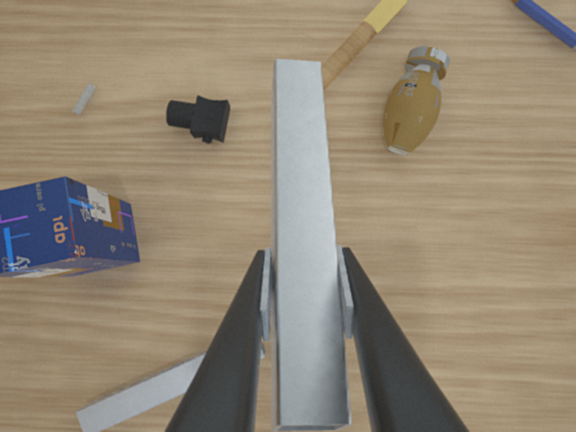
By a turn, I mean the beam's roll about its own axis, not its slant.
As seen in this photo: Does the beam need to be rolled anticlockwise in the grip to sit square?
Yes
